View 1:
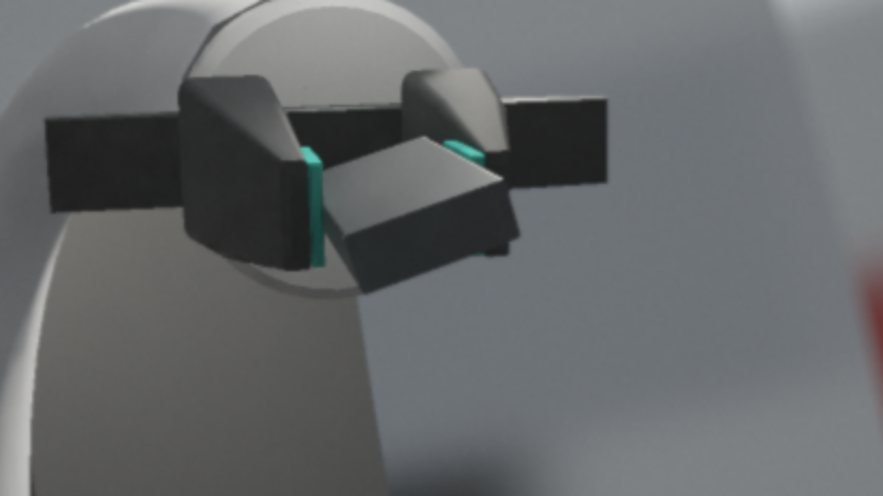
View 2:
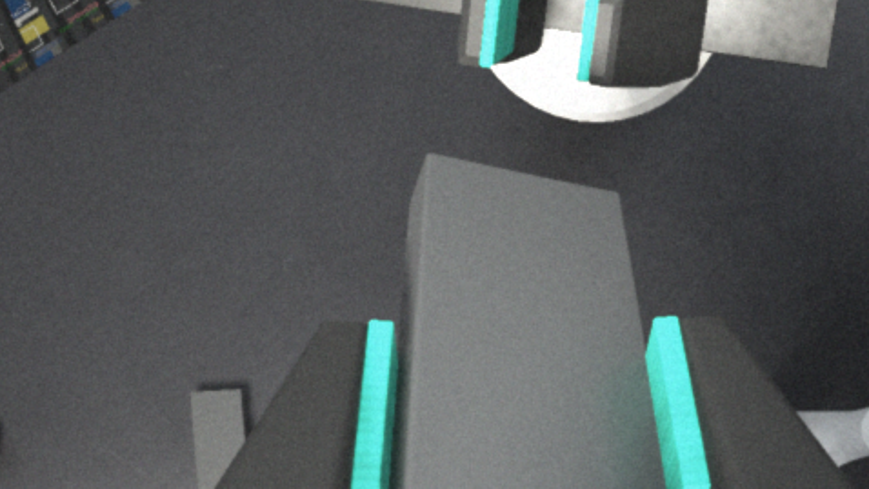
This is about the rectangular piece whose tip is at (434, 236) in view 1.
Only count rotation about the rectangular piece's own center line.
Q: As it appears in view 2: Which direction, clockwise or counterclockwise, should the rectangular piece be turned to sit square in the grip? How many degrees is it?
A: Counterclockwise, 16°

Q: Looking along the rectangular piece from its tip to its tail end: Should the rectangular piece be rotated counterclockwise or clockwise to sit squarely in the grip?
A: Clockwise

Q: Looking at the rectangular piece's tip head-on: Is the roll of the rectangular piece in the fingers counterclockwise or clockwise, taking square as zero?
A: Counterclockwise

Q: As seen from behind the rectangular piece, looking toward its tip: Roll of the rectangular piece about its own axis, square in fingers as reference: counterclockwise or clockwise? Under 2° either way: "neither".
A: Clockwise
